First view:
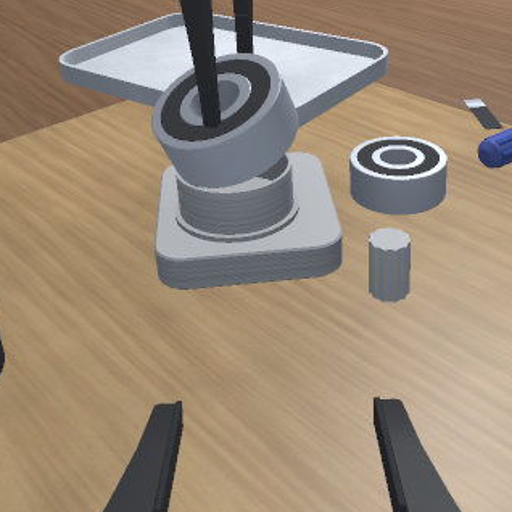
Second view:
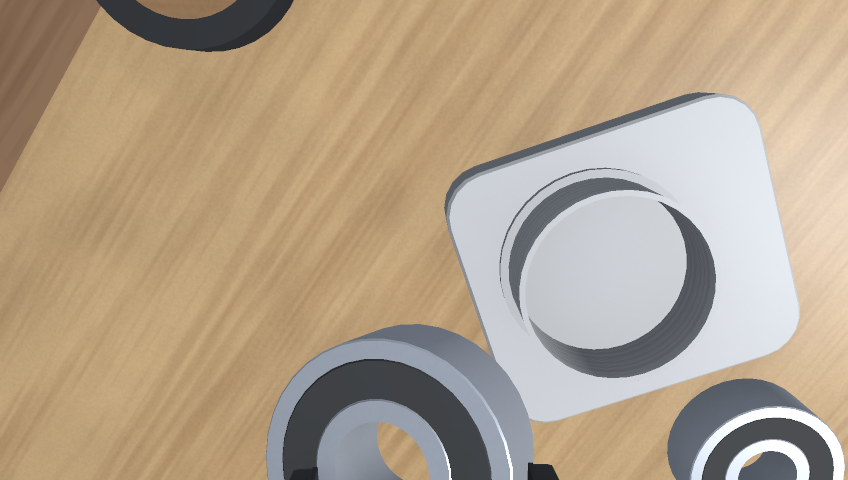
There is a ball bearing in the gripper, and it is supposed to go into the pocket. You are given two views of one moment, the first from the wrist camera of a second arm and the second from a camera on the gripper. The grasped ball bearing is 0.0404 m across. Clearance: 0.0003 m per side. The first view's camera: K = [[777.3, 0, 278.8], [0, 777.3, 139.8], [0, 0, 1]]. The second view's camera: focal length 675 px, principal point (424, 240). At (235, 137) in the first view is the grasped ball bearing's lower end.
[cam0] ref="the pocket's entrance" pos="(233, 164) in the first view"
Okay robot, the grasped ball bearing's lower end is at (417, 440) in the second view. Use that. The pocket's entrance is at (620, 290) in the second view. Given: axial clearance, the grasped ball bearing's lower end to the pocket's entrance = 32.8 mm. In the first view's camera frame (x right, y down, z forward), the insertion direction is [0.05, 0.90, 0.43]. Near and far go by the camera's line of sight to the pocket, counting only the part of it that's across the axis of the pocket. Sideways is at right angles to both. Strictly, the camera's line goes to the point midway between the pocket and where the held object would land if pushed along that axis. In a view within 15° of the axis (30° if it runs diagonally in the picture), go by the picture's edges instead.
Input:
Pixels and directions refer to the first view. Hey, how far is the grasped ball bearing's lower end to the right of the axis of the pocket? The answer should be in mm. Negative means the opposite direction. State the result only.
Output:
1.3

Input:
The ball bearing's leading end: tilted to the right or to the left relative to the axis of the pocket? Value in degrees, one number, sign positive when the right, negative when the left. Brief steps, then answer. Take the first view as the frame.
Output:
Leading end at (235, 137)
10 mm back along its center line: (222, 113)
If it were straight, that would be at (232, 106)
The difference has a component of 10.5 px to the left
At about 3.4 px/mm, that's 10.5 / 3.4 = 3.1 mm
Its tail end leans asin(3.1 / 10) = 18° that way, so its leading end points to the right
=> 18

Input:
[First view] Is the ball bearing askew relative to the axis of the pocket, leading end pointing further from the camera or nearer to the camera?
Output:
Further

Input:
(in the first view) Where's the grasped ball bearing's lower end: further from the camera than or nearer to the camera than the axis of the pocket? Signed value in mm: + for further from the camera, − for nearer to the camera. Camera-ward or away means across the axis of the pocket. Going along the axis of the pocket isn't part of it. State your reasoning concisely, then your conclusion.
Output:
The first view: leading end at (235, 137), pocket at (233, 164)
The second view: leading end at (417, 440), pocket at (620, 290)
Let g be the gap along the axis, d the offset away from the first view's camera, and s the offset to the right in the first view
s ≈ 1.3 mm
In the first view it looks 8.0 mm out along the axis: 0.89 g + 0.45 d = 8.0
In the second view it looks -42.8 mm across the axis (right is positive): 0.9 d - 0.43 s = -42.8
Solving: g = 32.7 mm, d = -46.9 mm
=> -46.9
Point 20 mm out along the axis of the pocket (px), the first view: (229, 115)
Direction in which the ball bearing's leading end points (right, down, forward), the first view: [0.33, 0.69, 0.64]
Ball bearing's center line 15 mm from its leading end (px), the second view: (384, 469)
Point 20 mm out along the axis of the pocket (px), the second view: (652, 323)
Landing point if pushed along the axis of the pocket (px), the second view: (417, 361)
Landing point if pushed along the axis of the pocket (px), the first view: (242, 229)

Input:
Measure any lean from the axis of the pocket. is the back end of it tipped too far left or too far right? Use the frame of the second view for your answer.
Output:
left

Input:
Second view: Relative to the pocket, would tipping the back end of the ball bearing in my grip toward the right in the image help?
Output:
Yes
